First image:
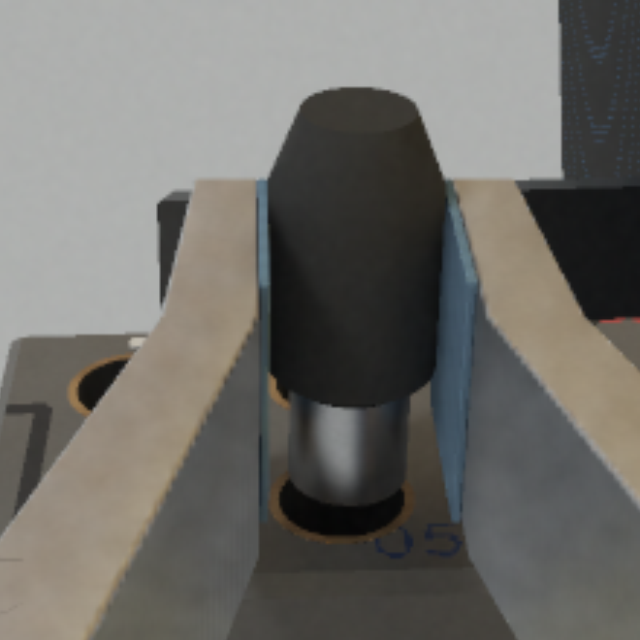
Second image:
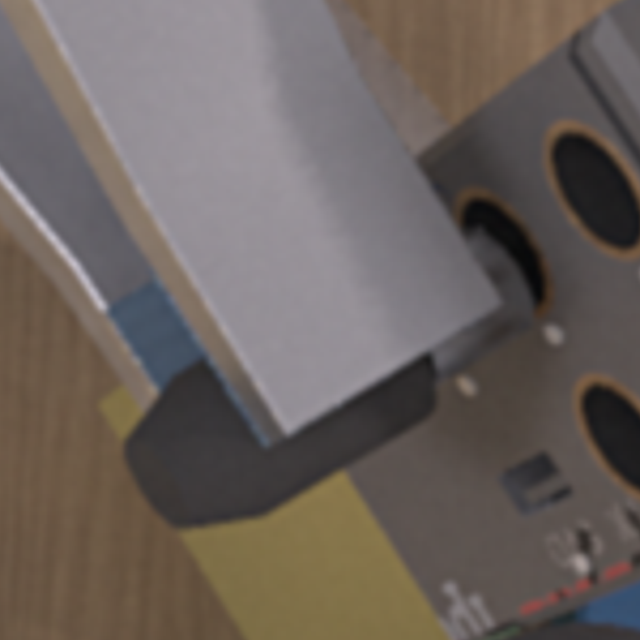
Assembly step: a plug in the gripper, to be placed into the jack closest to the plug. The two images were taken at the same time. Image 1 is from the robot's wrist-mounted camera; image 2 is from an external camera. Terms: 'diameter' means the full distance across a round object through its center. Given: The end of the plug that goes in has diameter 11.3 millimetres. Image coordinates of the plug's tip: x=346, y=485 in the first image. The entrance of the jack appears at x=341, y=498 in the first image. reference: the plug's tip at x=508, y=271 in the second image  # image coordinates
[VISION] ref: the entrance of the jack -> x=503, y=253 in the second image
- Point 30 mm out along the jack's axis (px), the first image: x=338, y=217
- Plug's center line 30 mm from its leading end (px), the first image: x=355, y=203
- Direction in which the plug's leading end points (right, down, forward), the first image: [0.00, 0.89, 0.45]
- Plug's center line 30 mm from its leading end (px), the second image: x=237, y=434
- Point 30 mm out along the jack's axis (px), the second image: x=233, y=410
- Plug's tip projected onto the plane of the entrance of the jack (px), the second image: x=511, y=269
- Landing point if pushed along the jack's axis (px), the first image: x=346, y=487

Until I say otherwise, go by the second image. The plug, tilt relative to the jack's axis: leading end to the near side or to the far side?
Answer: Near side

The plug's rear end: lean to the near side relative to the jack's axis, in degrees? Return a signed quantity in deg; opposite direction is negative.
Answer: -2

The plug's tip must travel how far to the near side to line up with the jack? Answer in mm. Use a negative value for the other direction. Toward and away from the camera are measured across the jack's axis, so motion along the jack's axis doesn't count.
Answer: 1

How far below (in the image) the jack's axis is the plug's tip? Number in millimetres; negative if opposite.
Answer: 2

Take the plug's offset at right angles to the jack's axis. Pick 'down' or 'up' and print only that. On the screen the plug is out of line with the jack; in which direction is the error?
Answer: down

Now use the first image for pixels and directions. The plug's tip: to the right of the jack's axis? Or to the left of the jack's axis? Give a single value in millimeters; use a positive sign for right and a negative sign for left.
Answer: 1
